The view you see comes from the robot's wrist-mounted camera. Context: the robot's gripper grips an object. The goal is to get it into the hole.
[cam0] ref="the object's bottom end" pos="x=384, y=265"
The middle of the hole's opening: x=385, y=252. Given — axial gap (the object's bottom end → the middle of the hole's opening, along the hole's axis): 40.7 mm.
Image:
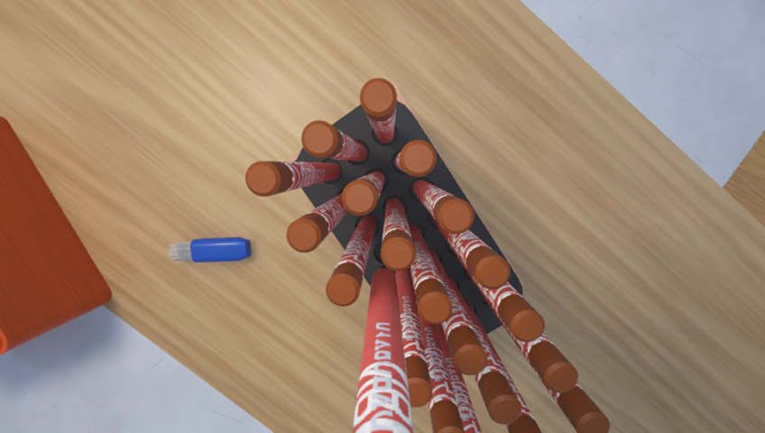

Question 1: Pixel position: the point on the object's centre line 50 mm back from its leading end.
x=383, y=309
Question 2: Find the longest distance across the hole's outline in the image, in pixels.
23 px
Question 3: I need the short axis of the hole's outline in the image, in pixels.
23 px
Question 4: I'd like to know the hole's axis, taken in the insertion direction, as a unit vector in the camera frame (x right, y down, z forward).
[0.02, -0.15, 0.99]
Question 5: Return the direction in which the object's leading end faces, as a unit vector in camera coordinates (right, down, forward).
[0.01, -0.11, 0.99]
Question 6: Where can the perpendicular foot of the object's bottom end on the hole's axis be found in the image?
x=384, y=275
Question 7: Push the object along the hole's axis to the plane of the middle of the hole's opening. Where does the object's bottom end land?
x=385, y=244
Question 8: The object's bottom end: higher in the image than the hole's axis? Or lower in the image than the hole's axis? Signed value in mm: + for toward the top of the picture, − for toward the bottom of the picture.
5
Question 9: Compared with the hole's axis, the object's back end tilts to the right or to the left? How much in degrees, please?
Right, 1 degree
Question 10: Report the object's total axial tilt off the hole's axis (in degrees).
2 degrees
